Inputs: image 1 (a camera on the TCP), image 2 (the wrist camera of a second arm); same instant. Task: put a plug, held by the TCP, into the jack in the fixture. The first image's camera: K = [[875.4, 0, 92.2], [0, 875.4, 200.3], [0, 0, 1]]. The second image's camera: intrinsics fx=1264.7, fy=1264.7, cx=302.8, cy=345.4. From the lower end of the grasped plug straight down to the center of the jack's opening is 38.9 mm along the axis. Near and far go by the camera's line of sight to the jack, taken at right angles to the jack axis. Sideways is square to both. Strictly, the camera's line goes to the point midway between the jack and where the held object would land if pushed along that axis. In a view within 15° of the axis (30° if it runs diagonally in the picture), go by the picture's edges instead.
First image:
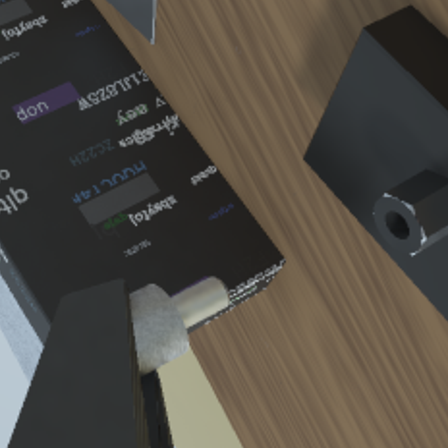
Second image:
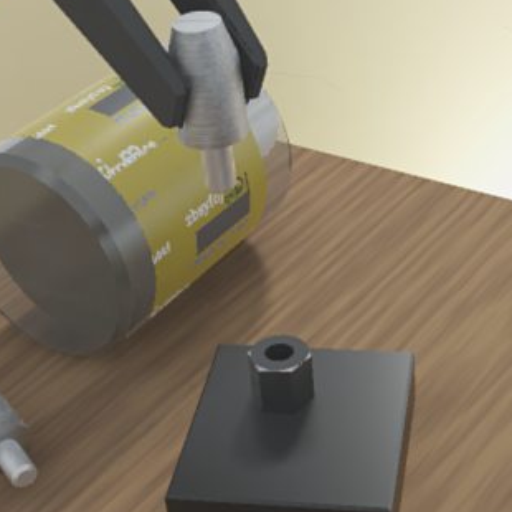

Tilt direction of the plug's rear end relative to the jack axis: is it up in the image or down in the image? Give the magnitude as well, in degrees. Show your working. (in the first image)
Tip at (222, 289)
10 mm back along its center line: (171, 316)
If it were straight, that would be at (172, 318)
The difference has a component of 2.5 px up in the image
At about 6.33 px/mm, that's 2.5 / 6.33 = 0.4 mm
Its rear end leans asin(0.4 / 10) = 2° that way, so its tip points down in the image
=> up, 2°

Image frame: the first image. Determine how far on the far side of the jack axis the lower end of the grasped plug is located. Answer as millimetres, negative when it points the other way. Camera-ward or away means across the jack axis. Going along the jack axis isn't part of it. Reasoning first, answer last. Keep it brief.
The first image: tip at (222, 289), jack at (397, 225)
The second image: tip at (221, 187), jack at (279, 352)
Let g be the gap along the axis, d the offset away from the first image's camera, and s the offset downward in the first image
s ≈ -5.5 mm
In the first image it looks 28.6 mm out along the axis: 0.82 g + 0.58 d + 0.01 s = 28.6
In the second image it looks -7.4 mm across the axis (right is positive): 0.88 d + 0.48 s = -7.4
Solving: g = 38.8 mm, d = -5.4 mm
=> -5.4

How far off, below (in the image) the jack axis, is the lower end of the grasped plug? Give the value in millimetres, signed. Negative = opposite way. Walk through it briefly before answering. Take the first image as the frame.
Tip at (222, 289), jack at (397, 225)
Gap along the axis ≈ 38.9 mm
Pushed straight in, it lands at (396, 190)
Its miss has a component of 30.9 px up in the image
Scale that way ≈ 5.63 px/mm
Offset = 30.9 / 5.63 = 5.5 mm
=> -5.5
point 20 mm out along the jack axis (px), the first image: (314, 274)
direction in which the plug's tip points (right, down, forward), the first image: [0.86, -0.38, 0.34]
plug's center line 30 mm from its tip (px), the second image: (197, 28)
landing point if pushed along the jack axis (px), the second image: (242, 362)
